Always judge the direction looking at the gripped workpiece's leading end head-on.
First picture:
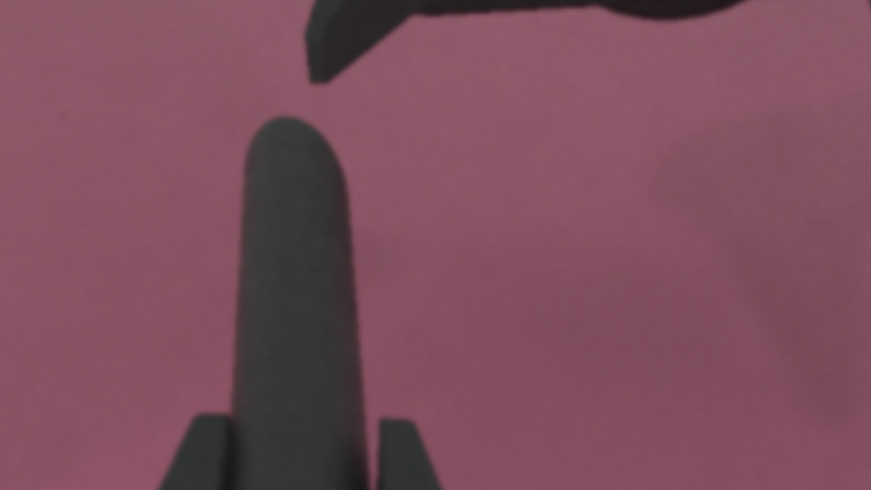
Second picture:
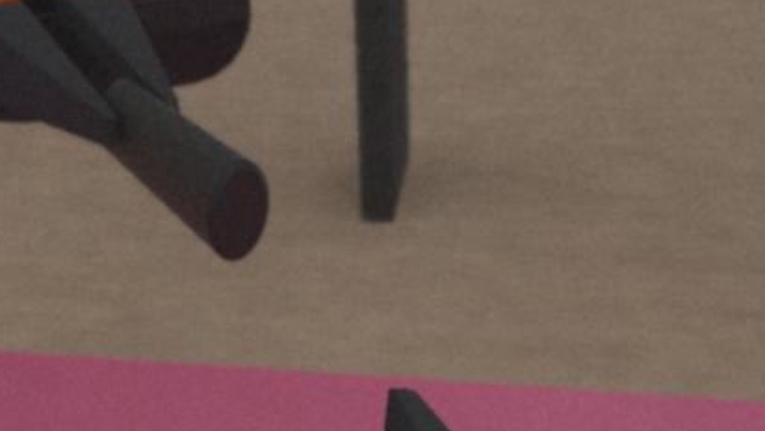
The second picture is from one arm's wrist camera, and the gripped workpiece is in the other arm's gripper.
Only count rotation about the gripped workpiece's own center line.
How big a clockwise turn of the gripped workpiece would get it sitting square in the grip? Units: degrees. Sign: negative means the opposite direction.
-14
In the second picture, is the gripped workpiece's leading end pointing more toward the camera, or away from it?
Toward
